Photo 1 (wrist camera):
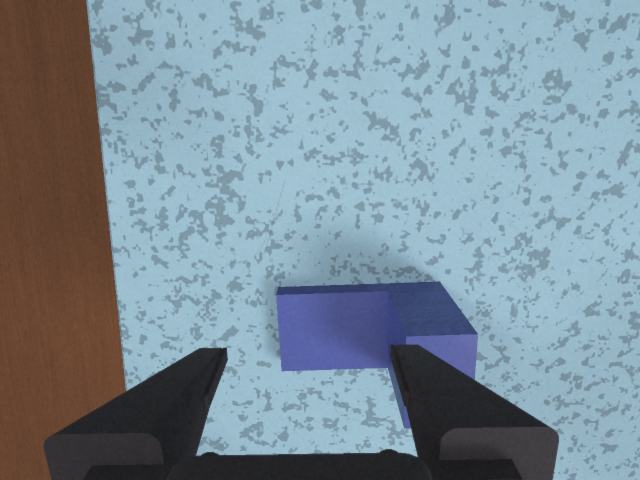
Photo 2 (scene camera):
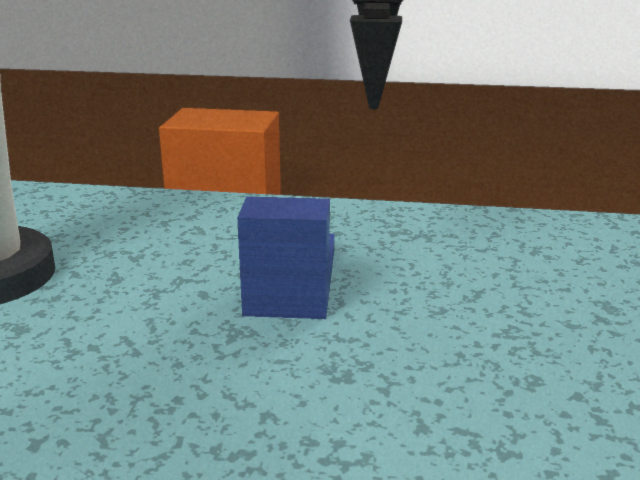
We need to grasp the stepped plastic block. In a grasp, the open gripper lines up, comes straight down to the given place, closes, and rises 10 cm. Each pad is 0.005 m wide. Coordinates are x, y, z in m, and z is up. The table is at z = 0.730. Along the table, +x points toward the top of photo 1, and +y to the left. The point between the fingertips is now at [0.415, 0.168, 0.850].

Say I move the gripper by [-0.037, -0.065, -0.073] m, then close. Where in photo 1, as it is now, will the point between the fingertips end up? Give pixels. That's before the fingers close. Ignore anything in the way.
[437, 339]

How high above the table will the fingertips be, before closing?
0.047 m

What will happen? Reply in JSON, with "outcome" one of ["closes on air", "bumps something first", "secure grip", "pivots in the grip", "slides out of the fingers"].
{"outcome": "secure grip"}
